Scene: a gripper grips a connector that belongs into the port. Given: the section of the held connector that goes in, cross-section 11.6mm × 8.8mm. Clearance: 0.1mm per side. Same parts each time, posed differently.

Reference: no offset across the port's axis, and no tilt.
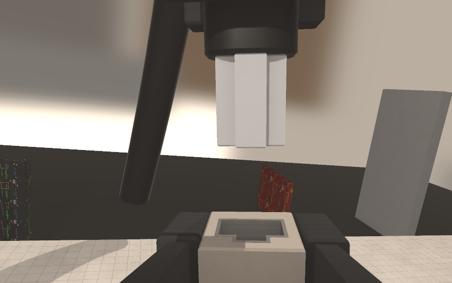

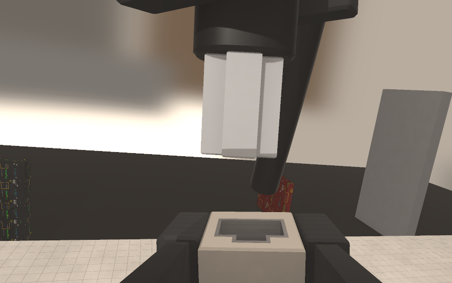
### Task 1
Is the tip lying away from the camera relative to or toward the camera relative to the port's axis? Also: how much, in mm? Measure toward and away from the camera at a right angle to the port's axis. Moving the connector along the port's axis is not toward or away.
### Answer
6.1 mm toward

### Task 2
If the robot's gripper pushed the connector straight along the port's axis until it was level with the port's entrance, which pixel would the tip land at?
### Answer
(239, 242)

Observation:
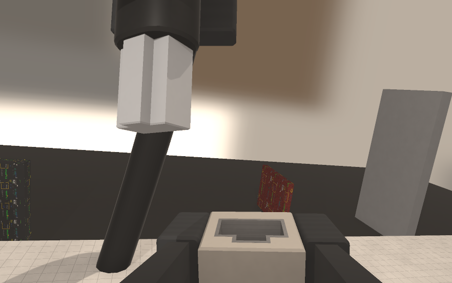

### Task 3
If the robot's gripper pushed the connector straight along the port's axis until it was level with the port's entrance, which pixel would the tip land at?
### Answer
(159, 228)

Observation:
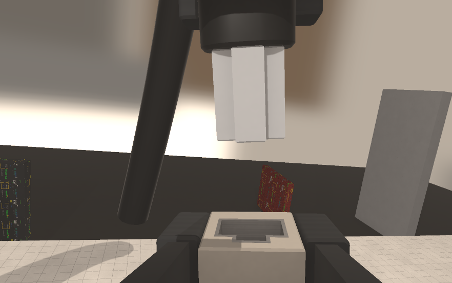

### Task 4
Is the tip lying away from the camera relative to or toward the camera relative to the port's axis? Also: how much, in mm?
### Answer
0.0 mm

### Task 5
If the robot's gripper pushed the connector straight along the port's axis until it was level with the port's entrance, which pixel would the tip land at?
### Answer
(251, 227)

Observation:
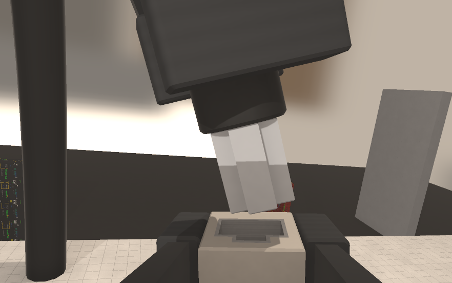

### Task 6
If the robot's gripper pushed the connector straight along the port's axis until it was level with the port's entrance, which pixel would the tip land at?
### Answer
(262, 227)

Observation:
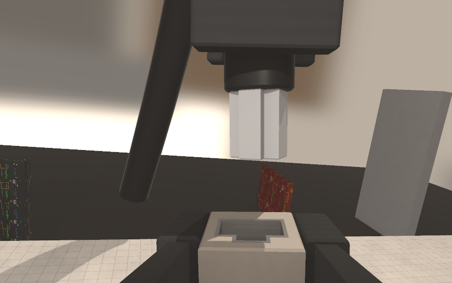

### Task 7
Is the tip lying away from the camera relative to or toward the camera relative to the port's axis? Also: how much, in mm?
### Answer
14.7 mm away

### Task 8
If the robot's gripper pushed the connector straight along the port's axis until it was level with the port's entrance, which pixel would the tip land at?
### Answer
(258, 201)

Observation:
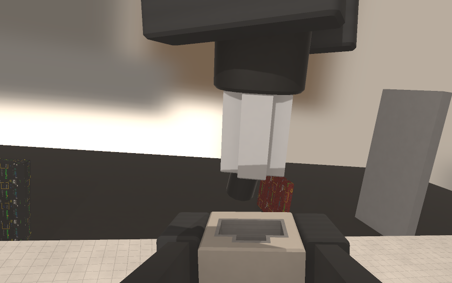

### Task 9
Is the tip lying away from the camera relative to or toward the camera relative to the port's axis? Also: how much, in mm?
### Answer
2.5 mm away

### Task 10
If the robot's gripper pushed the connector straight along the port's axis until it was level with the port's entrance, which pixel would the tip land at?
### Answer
(252, 222)

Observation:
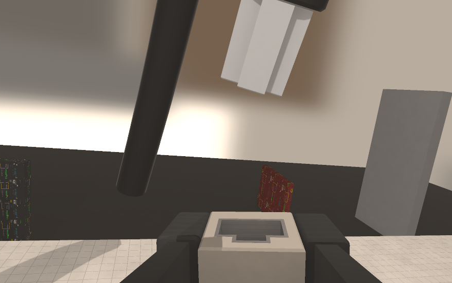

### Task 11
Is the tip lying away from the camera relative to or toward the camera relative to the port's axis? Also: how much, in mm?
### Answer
5.0 mm away

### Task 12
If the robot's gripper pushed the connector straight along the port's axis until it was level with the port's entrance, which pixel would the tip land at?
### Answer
(251, 217)
